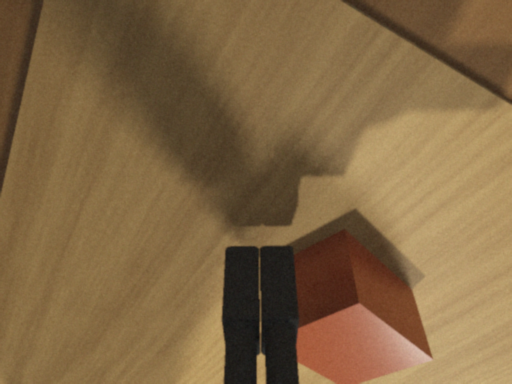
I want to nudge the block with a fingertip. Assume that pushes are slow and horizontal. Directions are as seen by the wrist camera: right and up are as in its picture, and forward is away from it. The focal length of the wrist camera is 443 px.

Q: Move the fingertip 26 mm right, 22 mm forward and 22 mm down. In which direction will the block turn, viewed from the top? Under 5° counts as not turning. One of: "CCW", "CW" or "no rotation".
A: no rotation

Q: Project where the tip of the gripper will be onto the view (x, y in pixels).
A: (331, 318)

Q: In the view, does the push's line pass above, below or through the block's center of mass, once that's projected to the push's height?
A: Through it

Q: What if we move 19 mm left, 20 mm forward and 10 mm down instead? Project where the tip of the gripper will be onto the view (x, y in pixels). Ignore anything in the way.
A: (205, 285)

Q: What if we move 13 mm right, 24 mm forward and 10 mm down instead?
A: (295, 283)
